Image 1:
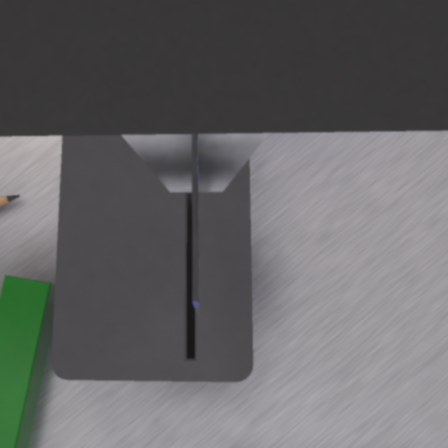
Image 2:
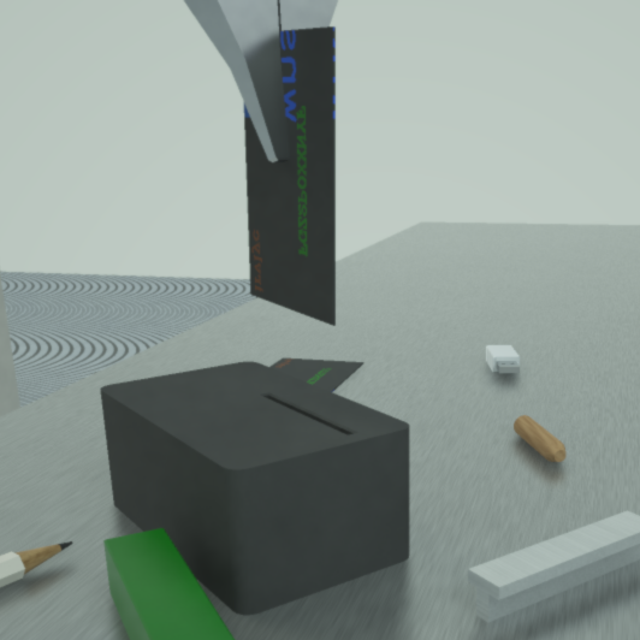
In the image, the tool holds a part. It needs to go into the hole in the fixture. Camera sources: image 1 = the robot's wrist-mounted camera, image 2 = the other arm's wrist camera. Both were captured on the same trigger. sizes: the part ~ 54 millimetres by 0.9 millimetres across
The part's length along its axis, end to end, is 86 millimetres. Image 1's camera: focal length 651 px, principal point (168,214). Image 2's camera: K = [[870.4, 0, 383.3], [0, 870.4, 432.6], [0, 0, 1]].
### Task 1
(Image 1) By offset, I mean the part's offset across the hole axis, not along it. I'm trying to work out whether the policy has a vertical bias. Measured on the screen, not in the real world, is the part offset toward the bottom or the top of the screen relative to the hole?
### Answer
Top

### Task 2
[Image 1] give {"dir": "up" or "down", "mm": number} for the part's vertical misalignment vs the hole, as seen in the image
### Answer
{"dir": "up", "mm": 11}

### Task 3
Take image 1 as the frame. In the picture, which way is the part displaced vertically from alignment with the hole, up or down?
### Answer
Up

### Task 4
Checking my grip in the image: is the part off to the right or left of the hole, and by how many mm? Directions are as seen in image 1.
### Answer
Right, 3 mm

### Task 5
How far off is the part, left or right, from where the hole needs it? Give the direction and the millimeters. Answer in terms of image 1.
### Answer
3 mm right

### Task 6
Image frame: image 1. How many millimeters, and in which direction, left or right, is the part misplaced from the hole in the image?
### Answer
3 mm, right

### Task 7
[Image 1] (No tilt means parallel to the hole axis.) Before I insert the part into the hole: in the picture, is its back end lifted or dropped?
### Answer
Dropped
